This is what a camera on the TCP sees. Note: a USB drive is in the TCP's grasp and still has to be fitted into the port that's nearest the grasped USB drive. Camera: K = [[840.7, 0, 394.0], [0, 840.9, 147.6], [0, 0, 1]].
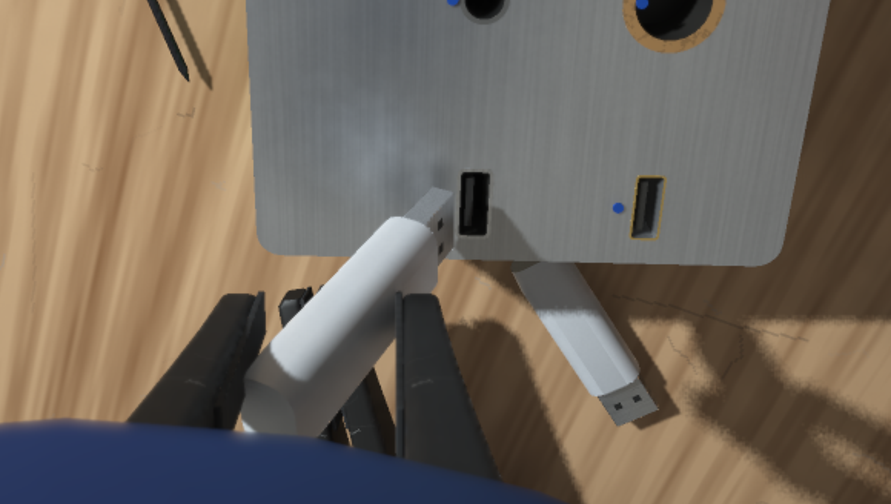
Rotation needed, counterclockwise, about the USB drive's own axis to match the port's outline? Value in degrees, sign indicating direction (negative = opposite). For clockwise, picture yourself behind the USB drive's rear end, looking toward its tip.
0
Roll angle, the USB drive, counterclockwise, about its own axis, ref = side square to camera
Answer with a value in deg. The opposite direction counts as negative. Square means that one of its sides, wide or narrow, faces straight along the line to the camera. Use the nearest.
33
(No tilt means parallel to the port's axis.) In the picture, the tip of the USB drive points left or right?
right
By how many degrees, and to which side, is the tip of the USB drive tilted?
29° to the right
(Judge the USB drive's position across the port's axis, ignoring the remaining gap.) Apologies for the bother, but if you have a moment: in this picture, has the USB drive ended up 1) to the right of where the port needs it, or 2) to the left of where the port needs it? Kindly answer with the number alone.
2
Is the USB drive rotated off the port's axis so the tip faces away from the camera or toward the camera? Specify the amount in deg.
toward, 6°
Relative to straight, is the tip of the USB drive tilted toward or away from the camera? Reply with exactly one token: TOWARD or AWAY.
TOWARD
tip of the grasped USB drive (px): x=443, y=216
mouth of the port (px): x=474, y=204
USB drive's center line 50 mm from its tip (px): x=280, y=405
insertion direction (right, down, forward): [0.02, -0.34, 0.94]
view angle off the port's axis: 24°
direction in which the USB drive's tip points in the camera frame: [0.48, -0.45, 0.75]
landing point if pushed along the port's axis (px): x=442, y=205
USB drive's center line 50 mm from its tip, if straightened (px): x=456, y=386
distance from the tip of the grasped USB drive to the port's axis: 5.9 mm
